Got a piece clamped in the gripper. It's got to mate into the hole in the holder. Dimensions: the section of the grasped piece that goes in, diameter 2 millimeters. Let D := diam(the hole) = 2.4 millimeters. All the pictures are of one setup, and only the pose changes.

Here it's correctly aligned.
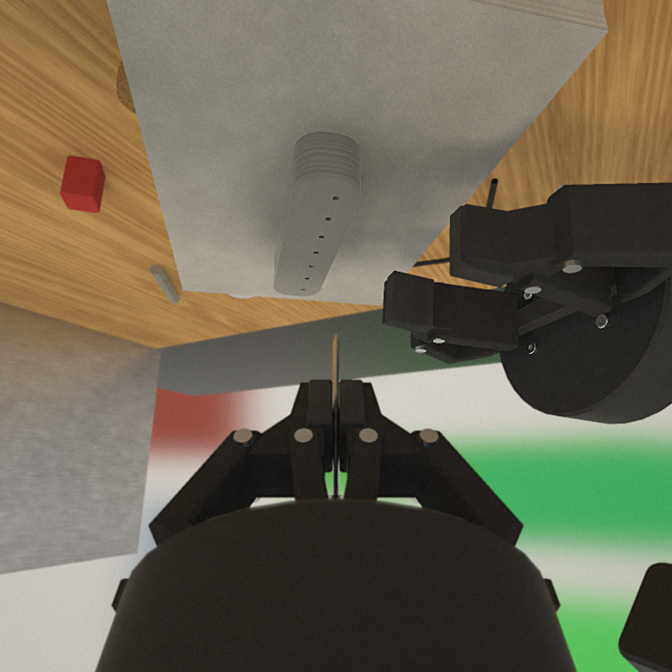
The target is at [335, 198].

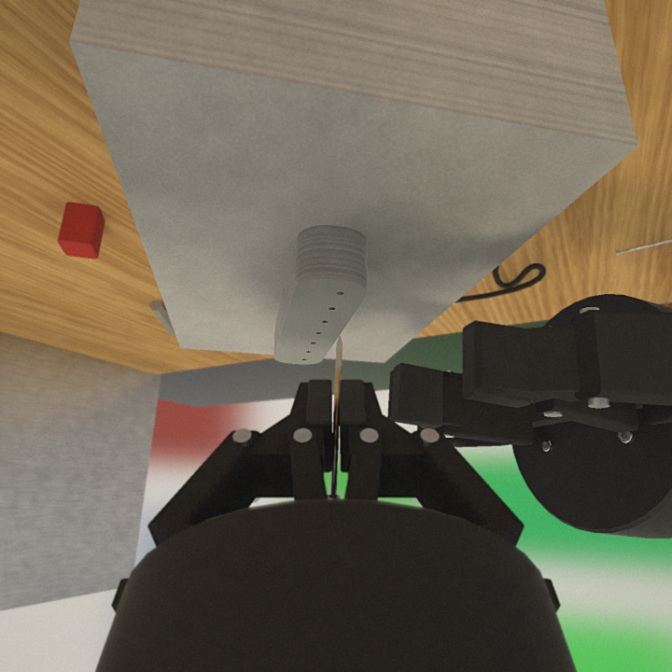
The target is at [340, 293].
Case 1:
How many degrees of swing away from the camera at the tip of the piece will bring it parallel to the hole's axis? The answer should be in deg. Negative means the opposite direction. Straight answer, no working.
-2
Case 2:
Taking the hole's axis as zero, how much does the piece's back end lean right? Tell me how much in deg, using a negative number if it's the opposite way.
-1
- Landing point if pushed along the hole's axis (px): [340, 294]

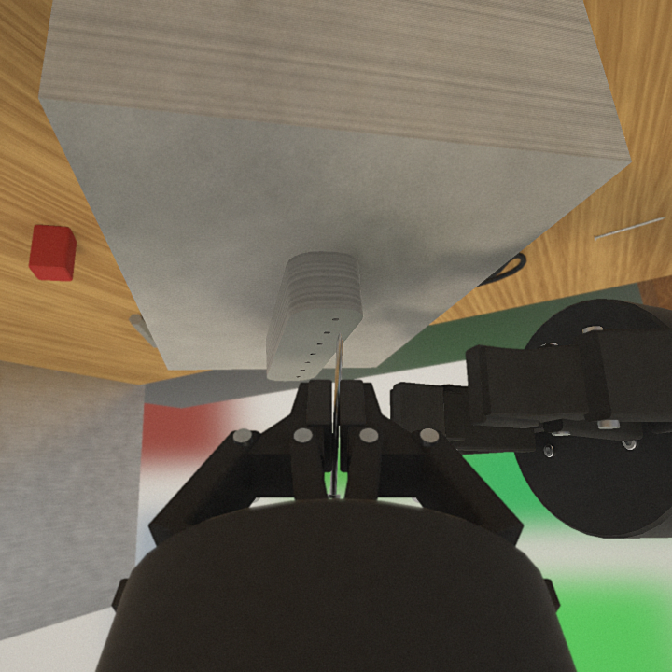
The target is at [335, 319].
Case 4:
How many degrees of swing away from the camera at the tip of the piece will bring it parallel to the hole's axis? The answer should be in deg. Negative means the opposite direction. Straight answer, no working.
4
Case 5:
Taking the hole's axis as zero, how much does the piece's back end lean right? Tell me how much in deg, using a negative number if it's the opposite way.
-6
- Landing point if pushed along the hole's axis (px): [338, 317]

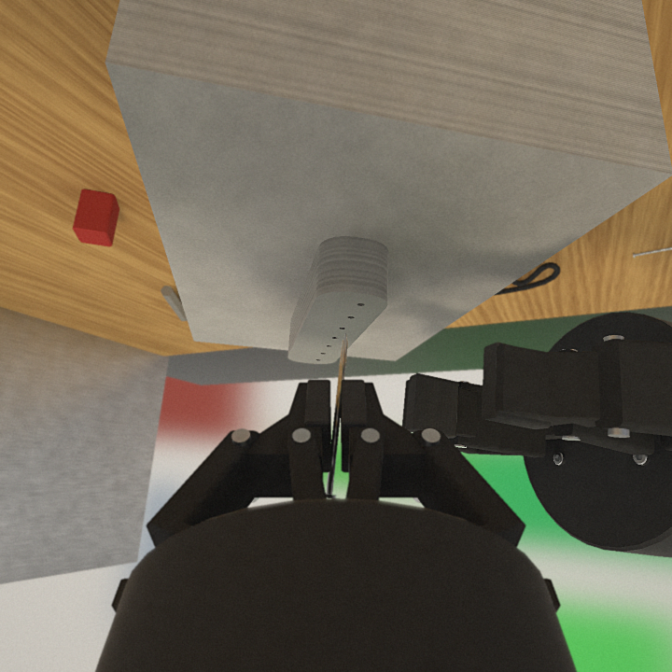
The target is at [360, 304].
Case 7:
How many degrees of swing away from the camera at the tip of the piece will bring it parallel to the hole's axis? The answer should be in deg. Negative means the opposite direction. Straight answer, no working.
1
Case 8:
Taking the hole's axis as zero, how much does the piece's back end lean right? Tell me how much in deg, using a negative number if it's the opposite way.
-3
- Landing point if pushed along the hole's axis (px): [347, 300]

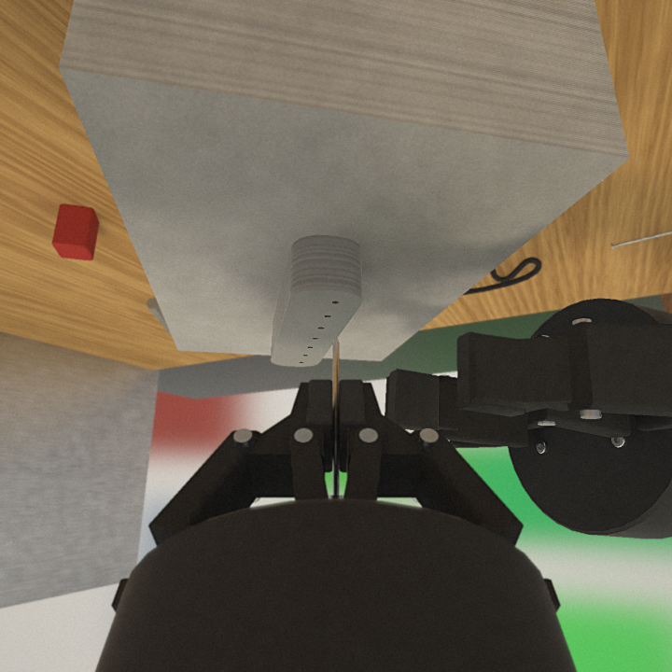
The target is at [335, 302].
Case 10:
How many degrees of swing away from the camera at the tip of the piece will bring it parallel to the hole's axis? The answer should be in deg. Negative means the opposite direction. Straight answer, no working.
0
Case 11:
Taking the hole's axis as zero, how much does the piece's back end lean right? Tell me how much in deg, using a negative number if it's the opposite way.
0
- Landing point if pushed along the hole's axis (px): [335, 299]

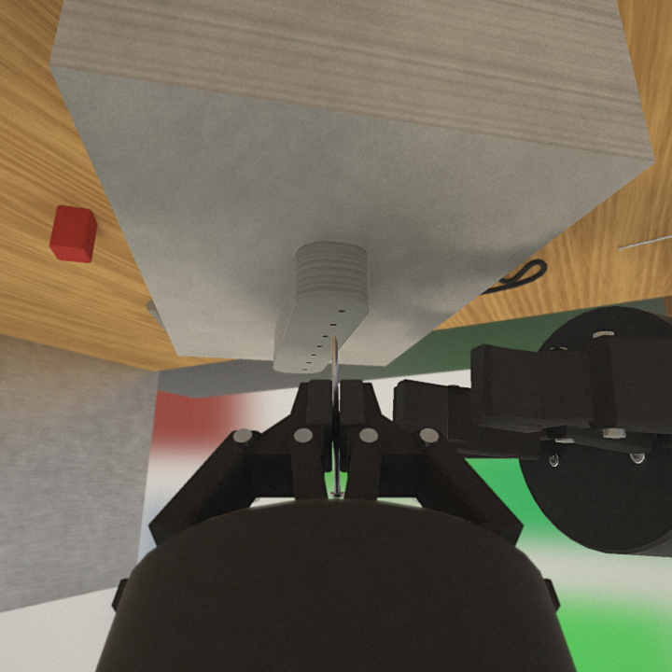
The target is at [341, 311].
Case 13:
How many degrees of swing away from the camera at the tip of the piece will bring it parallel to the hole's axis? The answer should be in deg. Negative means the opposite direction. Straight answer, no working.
10
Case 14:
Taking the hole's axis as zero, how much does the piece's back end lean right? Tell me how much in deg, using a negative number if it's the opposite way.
1
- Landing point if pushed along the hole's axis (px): [334, 309]

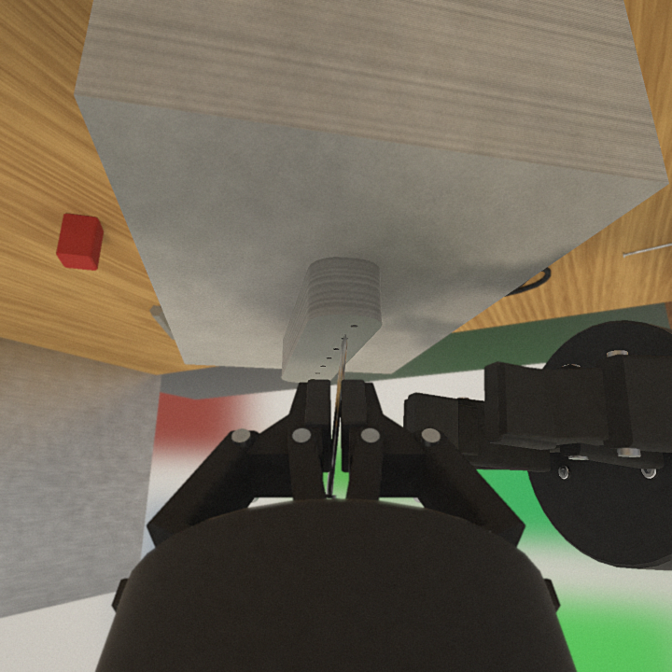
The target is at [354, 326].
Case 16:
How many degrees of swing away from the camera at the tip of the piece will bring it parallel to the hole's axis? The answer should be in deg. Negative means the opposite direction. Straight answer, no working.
0
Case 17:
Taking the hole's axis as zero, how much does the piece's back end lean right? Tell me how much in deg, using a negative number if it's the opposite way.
-6
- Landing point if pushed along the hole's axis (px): [345, 326]

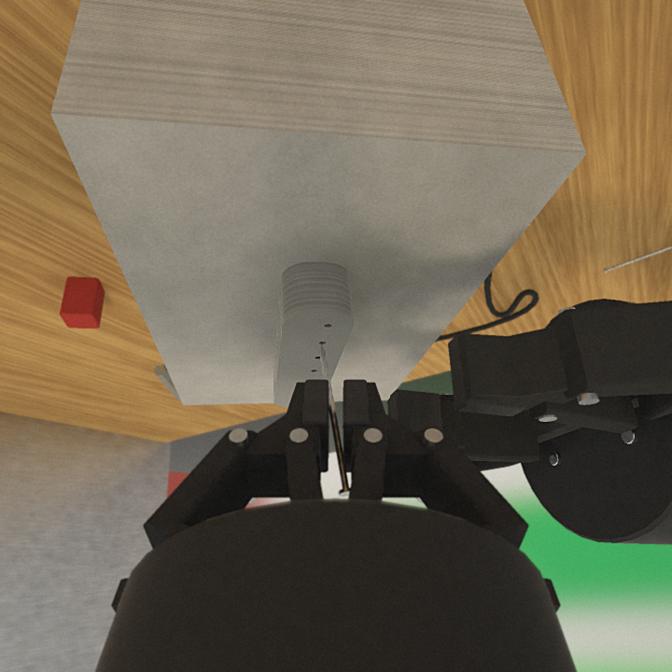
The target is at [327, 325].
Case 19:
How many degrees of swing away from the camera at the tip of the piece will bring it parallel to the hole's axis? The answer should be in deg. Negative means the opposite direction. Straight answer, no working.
-10
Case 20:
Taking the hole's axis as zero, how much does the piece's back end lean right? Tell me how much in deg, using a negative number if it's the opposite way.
5
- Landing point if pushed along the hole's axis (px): [319, 326]
